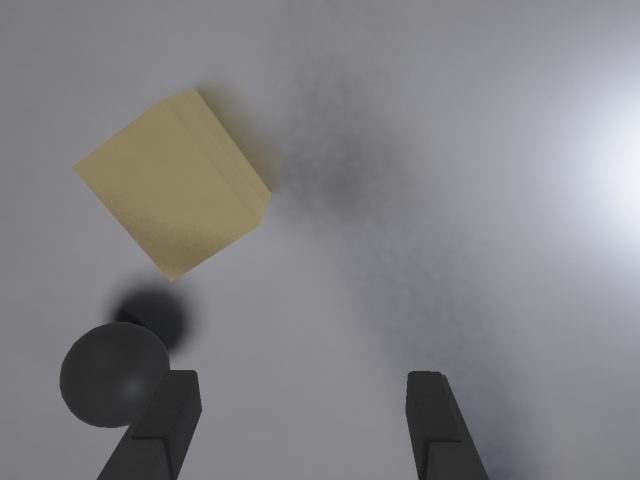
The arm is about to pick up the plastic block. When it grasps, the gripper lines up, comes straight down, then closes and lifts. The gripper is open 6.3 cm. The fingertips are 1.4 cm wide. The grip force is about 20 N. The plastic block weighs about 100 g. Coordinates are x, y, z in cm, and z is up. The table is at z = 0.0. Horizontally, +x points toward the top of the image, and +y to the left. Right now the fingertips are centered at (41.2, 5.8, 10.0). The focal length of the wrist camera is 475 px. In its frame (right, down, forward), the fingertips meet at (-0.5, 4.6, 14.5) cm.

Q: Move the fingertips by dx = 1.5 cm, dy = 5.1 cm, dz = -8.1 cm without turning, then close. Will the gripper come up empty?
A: Yes.
